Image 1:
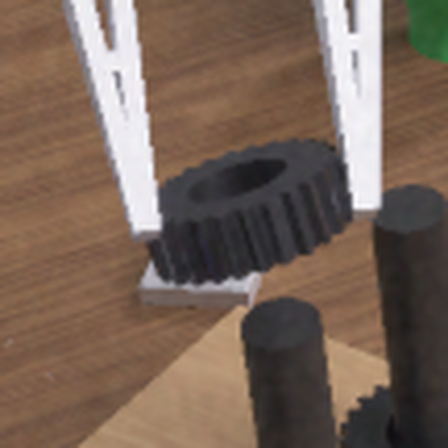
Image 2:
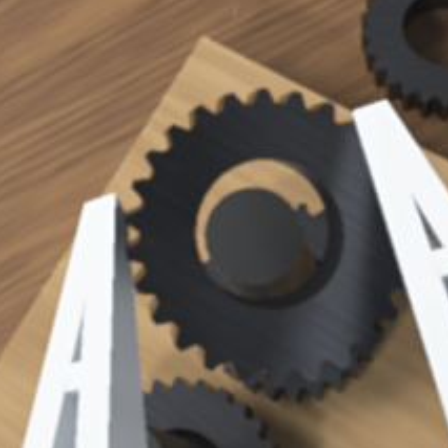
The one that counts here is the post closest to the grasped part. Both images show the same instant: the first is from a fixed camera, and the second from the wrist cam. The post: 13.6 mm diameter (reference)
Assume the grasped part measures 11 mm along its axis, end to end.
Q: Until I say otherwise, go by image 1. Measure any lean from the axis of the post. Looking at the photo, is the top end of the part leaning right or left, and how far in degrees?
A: Left, 9°

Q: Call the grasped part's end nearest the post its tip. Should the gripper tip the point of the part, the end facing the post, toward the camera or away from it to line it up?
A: Away from it

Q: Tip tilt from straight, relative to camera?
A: 18° toward the camera.

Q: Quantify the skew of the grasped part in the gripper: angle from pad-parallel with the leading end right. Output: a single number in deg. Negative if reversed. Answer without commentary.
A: +14

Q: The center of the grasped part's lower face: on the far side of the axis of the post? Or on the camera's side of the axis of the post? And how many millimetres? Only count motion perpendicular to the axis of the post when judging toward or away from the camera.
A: 3.0 mm to the far side

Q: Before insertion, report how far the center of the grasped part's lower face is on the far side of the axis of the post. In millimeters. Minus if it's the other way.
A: +3.0
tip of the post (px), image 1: (280, 323)
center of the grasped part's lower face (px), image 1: (256, 241)
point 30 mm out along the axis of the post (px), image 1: (259, 174)
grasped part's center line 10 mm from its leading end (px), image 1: (238, 184)
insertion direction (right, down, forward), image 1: [0.05, 0.82, 0.56]
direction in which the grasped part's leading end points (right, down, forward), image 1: [0.26, 0.92, 0.30]
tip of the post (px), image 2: (252, 235)
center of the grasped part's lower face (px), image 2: (259, 228)
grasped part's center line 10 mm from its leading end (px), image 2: (269, 233)
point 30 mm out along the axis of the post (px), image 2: (221, 178)
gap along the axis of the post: 15.0 mm
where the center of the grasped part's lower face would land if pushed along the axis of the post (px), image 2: (272, 253)
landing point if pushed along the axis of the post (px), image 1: (266, 314)
